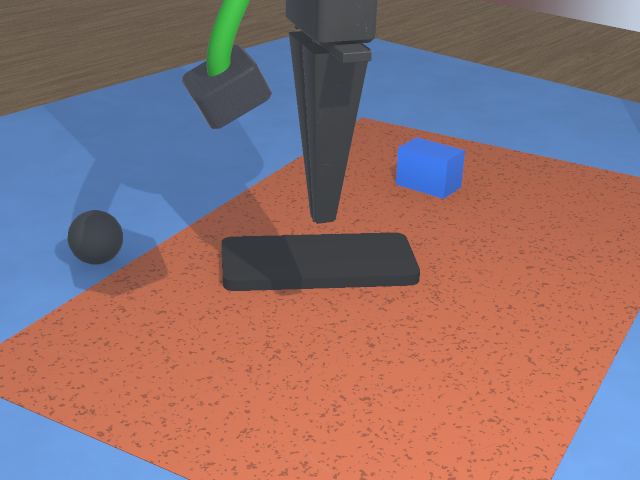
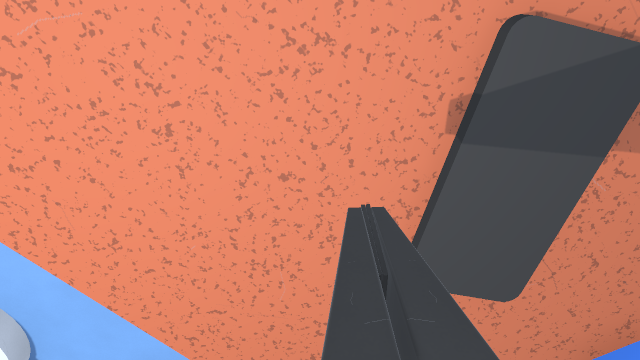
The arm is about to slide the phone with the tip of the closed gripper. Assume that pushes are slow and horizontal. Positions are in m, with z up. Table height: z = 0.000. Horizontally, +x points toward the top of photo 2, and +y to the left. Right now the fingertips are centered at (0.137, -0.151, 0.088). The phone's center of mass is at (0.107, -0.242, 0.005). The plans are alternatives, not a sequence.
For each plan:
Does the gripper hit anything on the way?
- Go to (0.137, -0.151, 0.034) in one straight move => No
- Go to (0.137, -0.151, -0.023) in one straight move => Yes
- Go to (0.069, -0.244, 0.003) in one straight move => Yes
